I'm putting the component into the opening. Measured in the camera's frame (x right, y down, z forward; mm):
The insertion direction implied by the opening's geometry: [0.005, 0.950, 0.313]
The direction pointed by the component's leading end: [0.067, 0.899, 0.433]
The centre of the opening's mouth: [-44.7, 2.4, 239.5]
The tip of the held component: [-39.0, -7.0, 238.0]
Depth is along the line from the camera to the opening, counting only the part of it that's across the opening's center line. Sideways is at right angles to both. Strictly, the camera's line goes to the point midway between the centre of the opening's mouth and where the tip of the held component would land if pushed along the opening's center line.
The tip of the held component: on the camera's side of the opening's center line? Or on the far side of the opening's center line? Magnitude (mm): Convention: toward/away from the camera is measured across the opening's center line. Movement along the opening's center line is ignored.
0.5 mm to the far side
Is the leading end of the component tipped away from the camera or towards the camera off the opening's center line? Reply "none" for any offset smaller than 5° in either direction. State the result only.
Away
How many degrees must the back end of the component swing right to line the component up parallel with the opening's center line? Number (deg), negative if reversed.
5
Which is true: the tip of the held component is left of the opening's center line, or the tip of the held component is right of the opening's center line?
Right
